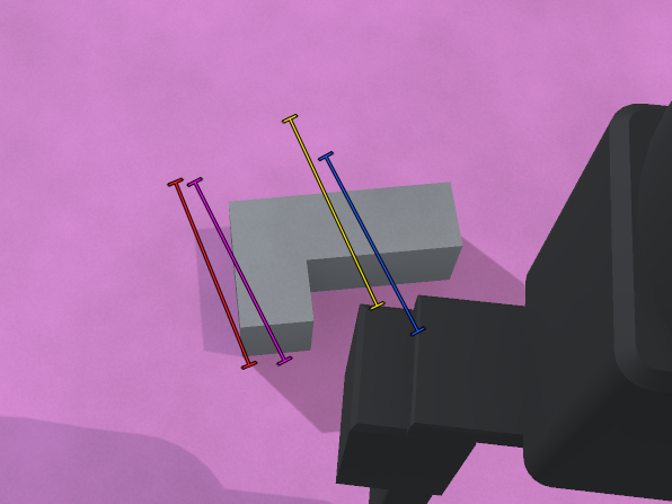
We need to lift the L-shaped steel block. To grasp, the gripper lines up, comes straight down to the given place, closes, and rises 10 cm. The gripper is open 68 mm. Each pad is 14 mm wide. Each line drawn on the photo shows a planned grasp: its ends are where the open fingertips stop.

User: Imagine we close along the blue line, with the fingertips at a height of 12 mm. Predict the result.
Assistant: It's held firmly, and lifts cleanly.
